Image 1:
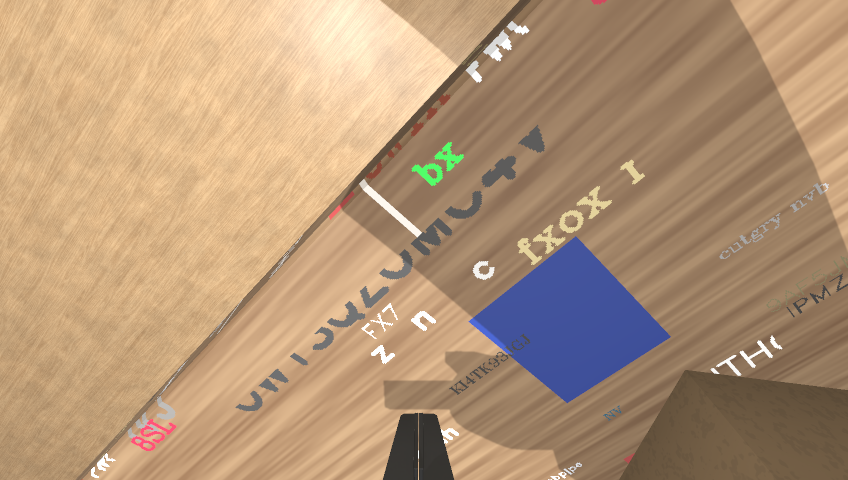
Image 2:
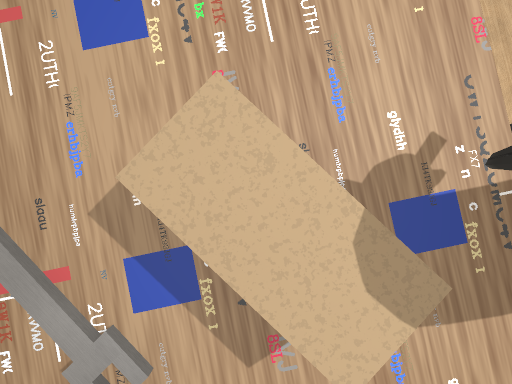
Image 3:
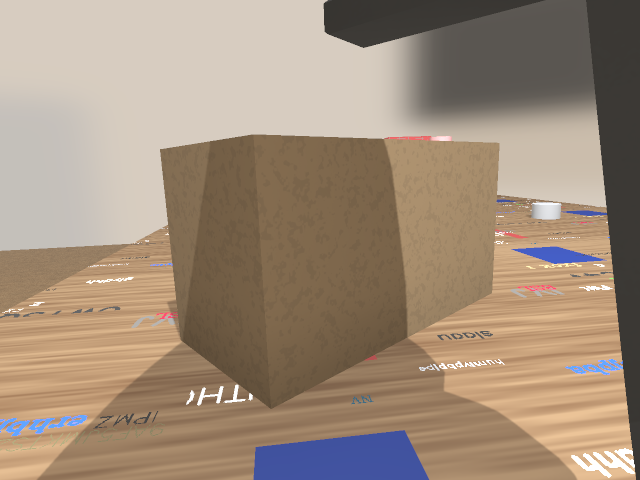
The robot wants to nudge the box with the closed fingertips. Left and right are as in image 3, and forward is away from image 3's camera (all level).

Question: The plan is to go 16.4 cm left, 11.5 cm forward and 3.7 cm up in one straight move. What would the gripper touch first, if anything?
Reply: Nothing
